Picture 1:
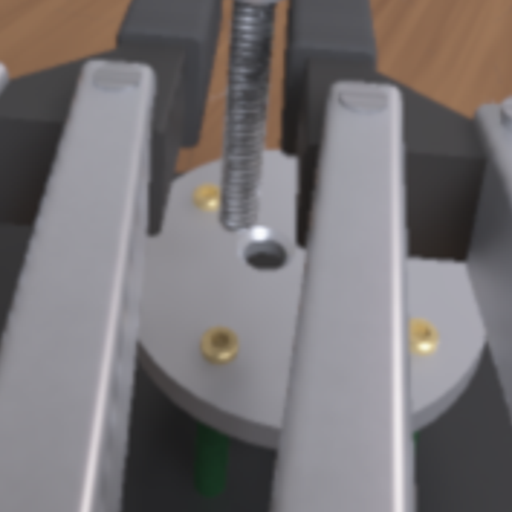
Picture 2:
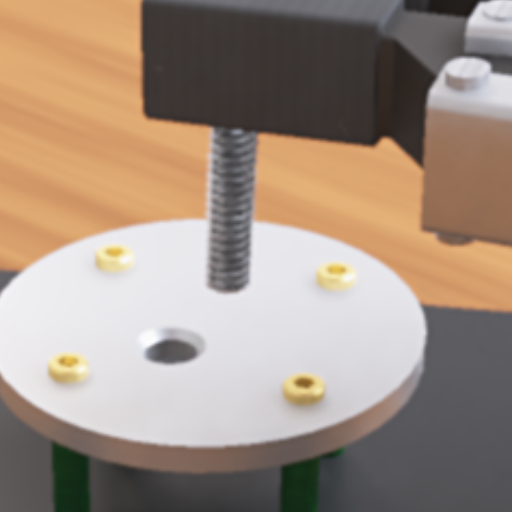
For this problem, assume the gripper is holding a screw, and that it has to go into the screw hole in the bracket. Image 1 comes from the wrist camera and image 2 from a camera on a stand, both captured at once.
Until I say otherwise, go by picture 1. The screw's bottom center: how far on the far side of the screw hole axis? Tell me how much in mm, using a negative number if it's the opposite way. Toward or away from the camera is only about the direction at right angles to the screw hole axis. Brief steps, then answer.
Picture 1: bottom at (237, 220), screw hole at (265, 249)
Picture 2: bottom at (227, 283), screw hole at (170, 345)
Let g be the gap along the axis, d the offset away from picture 1's camera, and s the offset to the right in picture 1
s ≈ -4.7 mm
In picture 1 it looks 3.5 mm out along the axis: 0.73 g + 0.68 d + 0.01 s = 3.5
In picture 2 it looks 7.0 mm across the axis (right is positive): -0.94 d + 0.34 s = 7.0
Solving: g = 13.4 mm, d = -9.1 mm
=> -9.1
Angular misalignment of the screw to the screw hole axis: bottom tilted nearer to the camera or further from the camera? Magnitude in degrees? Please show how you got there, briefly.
If it were straight, the screw would be seen about 49° from end-on
It's seen about 47° from end-on
Its top leans 49 - 47 = 2° nearer to the camera, so its bottom points further from the camera
=> 2° further
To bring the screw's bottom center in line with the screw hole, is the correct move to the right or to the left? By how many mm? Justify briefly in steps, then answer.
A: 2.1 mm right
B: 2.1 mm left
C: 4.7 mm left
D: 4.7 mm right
Bottom at (237, 220), screw hole at (265, 249)
Gap along the axis ≈ 13.4 mm
Pushed straight in, it lands at (232, 290)
Its miss has a component of 29.8 px to the left
Scale that way ≈ 6.4 px/mm
Offset = 29.8 / 6.4 = 4.7 mm
=> D
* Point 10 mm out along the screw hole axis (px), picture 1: (270, 199)
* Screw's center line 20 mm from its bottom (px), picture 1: (246, 106)
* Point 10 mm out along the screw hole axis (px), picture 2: (170, 278)
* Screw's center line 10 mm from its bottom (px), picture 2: (230, 211)
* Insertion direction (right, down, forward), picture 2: [0.05, 0.76, 0.65]
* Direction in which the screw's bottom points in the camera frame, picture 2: [0.03, 0.75, 0.66]
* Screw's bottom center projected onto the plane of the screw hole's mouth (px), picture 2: (225, 375)
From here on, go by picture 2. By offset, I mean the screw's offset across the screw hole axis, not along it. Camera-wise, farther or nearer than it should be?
Nearer
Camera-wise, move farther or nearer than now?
Farther
